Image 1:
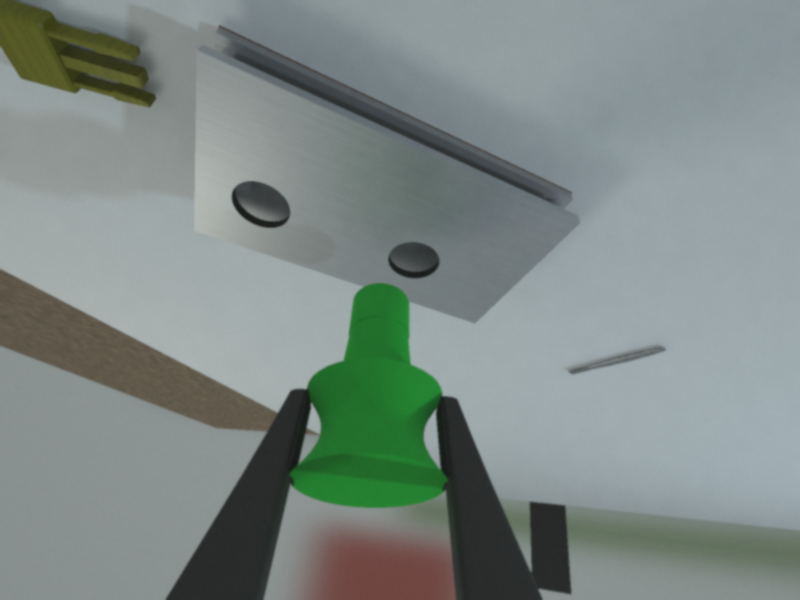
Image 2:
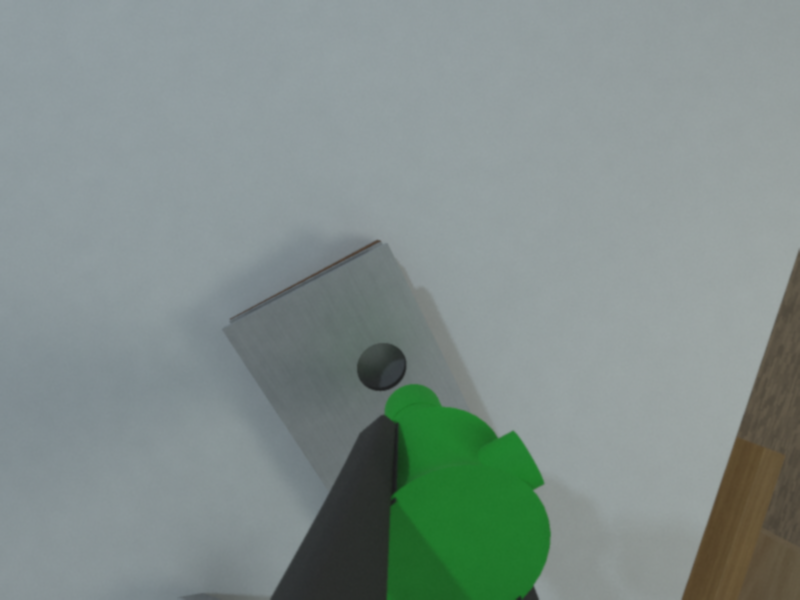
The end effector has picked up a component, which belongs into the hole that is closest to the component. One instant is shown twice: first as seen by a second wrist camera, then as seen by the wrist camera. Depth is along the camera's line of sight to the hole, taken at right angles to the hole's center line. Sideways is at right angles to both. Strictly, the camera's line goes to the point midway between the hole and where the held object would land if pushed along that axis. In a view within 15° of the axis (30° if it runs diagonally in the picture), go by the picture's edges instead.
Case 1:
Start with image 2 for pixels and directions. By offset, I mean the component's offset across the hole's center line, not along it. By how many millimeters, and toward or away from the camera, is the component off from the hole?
12.8 mm away from the camera.
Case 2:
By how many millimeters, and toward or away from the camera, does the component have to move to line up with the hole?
12.8 mm toward the camera.
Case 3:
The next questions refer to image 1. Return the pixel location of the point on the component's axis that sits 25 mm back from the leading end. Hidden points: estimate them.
x=378, y=347
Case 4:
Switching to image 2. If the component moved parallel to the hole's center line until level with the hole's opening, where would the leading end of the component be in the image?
x=398, y=384
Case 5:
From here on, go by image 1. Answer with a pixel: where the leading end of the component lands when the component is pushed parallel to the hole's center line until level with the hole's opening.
x=387, y=256
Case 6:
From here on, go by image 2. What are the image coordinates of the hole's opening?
x=382, y=367
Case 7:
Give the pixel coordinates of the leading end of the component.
x=412, y=409
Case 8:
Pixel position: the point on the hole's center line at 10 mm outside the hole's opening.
x=385, y=374
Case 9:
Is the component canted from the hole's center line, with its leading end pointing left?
No
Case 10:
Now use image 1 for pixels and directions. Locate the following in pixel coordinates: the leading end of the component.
x=381, y=302
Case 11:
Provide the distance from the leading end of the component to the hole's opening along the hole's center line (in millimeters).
28.6
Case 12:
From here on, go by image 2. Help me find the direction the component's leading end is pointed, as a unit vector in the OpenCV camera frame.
[-0.13, -0.20, 0.97]
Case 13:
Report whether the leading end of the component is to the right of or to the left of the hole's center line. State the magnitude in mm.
3.1 mm right
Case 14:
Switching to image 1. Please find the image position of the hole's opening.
x=413, y=261
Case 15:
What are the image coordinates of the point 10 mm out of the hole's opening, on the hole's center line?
x=412, y=276
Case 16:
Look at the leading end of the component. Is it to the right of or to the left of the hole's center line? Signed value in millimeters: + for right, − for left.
-13.1
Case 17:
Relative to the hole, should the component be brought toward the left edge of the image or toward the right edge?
It should be brought toward the right edge.
